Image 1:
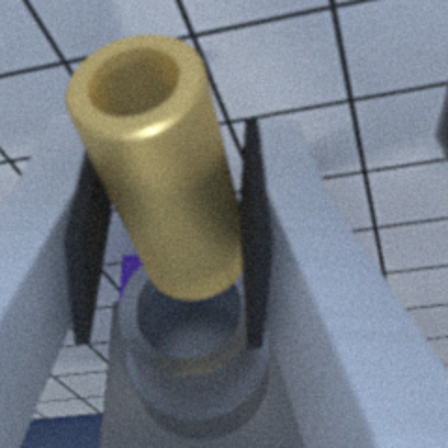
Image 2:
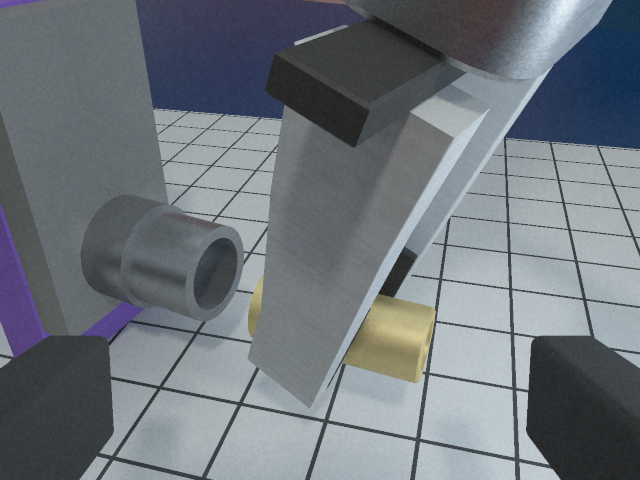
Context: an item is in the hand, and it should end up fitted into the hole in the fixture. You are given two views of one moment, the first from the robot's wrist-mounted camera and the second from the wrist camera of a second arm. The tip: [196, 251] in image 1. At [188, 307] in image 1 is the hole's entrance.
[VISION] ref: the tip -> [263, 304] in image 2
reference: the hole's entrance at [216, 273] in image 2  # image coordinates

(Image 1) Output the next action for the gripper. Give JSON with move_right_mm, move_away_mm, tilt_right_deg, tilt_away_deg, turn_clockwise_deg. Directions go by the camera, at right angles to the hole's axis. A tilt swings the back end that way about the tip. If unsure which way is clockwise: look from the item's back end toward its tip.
{"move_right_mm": -3.8, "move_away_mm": -2.4, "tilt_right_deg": 6, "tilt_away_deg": -3, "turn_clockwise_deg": 0}
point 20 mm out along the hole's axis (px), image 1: [178, 262]
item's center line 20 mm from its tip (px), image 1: [174, 193]
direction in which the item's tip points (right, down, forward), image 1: [0.18, 0.60, 0.78]
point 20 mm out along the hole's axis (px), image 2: [272, 290]
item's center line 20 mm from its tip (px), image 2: [328, 320]
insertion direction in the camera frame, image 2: [-0.89, -0.23, 0.38]
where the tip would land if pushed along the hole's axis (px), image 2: [211, 287]
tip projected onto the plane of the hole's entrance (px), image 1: [203, 294]
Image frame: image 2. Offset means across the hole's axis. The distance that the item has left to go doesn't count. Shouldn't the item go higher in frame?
Yes
